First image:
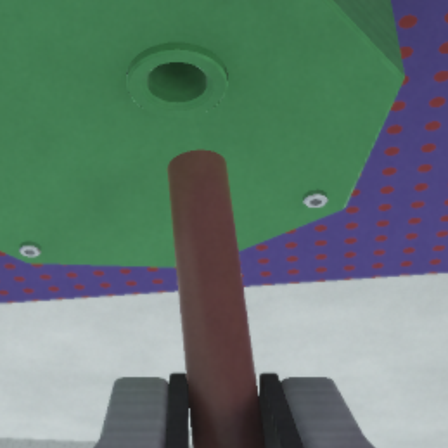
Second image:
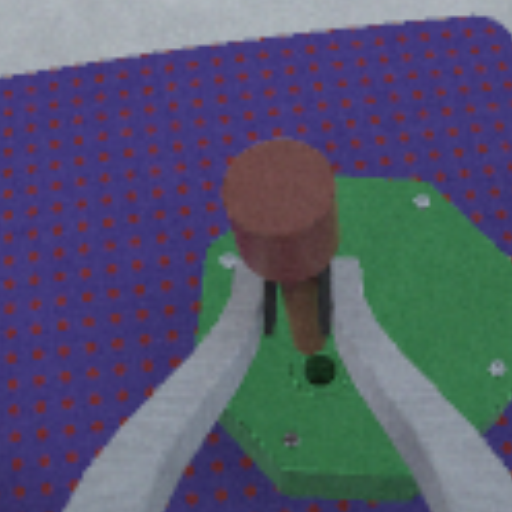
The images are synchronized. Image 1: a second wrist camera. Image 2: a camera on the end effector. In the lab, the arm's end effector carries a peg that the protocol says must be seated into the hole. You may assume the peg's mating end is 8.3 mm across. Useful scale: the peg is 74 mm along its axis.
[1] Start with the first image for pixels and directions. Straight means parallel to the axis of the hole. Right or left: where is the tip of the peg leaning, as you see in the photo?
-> left
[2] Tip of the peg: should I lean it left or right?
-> Right.
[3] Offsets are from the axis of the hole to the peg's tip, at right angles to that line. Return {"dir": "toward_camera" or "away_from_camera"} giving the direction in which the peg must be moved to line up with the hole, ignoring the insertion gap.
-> {"dir": "toward_camera"}
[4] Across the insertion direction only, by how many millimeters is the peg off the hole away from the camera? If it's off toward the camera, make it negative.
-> +4 mm
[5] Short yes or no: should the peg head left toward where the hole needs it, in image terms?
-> Yes
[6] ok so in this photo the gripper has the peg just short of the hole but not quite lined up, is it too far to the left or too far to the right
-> too far to the right
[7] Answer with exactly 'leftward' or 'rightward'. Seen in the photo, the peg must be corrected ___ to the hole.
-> leftward
